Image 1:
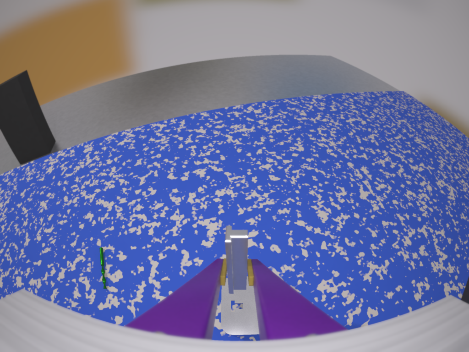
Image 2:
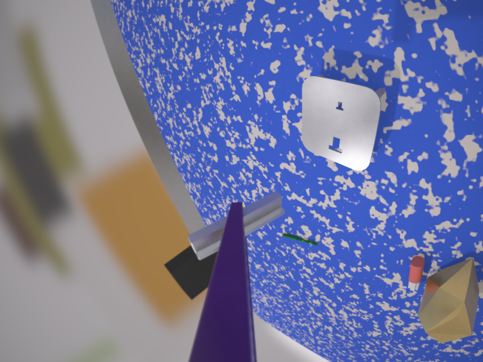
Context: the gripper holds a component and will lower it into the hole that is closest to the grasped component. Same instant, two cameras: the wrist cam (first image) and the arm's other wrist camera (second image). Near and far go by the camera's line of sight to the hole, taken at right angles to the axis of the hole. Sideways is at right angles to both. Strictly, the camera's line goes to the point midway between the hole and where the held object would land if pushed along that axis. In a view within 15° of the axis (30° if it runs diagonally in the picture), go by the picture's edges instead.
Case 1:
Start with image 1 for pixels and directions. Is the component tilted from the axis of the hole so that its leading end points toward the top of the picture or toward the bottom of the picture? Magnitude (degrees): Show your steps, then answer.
Leading end at (237, 286)
50 mm back along its center line: (236, 236)
If it were straight, that would be at (238, 255)
The difference has a component of 20.6 px toward the top of the picture
At about 1.79 px/mm, that's 20.6 / 1.79 = 11.5 mm
Its rear end leans asin(11.5 / 50) = 13° that way, so its leading end points toward the bottom of the picture
Answer: Down, 13 degrees
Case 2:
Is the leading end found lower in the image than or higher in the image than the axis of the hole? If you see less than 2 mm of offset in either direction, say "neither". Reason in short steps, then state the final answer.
Leading end at (237, 286), hole at (237, 306)
Gap along the axis ≈ 75.5 mm
Pushed straight in, it lands at (237, 309)
Its miss has a component of 3.5 px toward the bottom of the picture
Scale that way ≈ 0.96 px/mm
Offset = 3.5 / 0.96 = 3.6 mm
Answer: Lower
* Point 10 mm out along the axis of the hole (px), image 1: (237, 303)
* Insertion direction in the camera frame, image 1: [0.00, 0.72, 0.69]
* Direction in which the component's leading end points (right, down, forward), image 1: [0.02, 0.86, 0.51]
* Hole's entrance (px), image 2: (335, 144)
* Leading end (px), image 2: (279, 200)
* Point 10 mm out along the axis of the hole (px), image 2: (330, 149)
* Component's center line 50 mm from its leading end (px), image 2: (196, 244)
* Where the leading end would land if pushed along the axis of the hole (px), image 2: (340, 146)
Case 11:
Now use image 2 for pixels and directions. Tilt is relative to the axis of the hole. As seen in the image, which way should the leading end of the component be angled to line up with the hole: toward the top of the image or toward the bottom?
top
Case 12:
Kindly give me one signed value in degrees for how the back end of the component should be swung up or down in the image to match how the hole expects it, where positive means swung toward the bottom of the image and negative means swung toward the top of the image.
+11°
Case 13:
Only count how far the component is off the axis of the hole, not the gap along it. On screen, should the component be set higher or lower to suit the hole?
higher
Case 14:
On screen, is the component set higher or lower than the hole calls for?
lower
